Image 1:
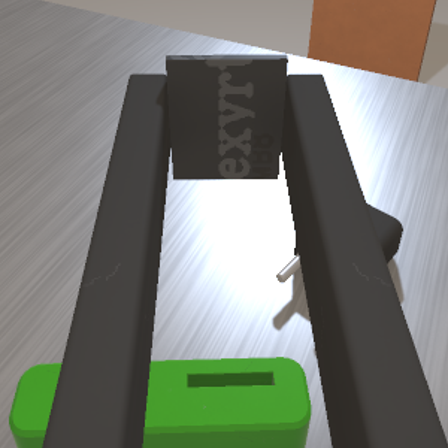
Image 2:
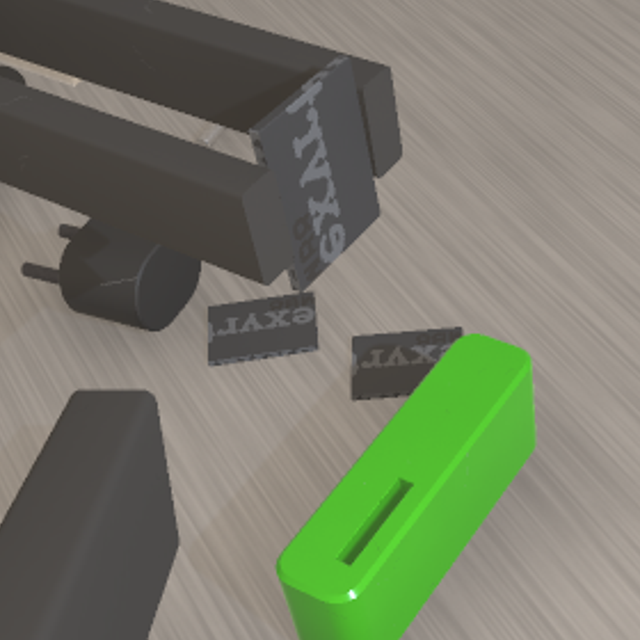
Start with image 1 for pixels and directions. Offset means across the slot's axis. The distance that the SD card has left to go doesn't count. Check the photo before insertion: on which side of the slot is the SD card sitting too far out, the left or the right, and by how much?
The left, 3 mm
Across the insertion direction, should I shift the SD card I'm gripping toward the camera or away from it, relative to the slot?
I should shift it toward the camera.
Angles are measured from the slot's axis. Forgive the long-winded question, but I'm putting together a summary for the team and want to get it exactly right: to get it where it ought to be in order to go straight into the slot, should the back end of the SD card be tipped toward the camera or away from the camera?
Away
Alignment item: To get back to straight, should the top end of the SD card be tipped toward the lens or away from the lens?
The top end should be tipped 3° away from the lens.
